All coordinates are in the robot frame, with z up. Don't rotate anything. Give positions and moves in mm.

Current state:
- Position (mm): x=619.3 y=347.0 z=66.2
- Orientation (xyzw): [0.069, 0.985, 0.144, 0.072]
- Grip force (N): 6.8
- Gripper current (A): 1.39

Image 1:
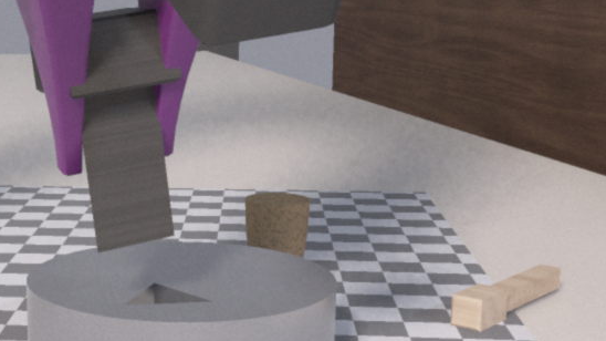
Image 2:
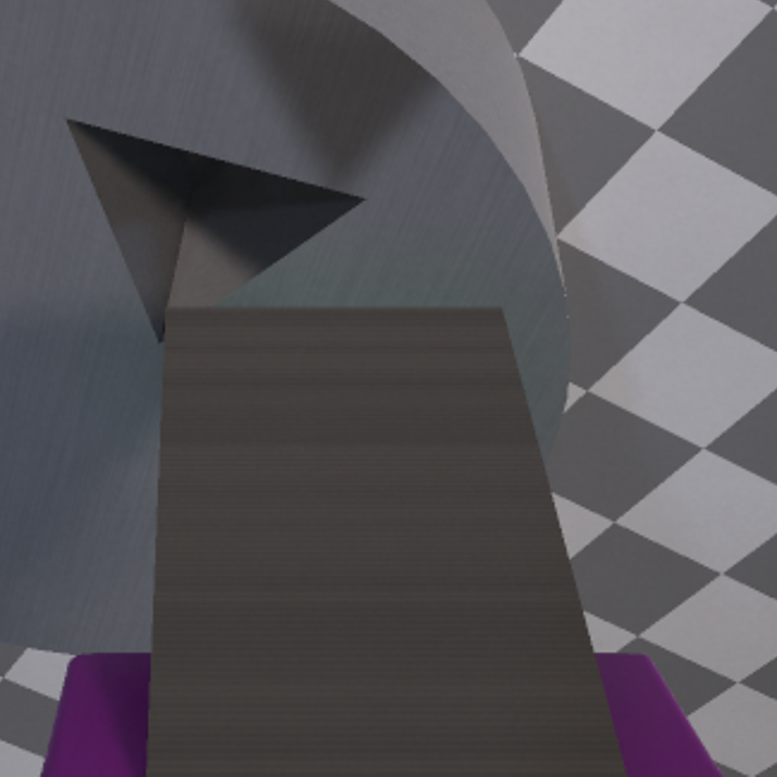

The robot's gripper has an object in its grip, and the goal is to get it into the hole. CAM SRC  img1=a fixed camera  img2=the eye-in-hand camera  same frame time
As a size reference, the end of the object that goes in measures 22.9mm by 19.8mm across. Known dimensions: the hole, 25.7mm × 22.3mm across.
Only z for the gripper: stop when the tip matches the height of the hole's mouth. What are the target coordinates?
x=619.3 y=347.0 z=47.9
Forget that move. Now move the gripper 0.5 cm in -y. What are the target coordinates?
x=619.3 y=342.0 z=66.2
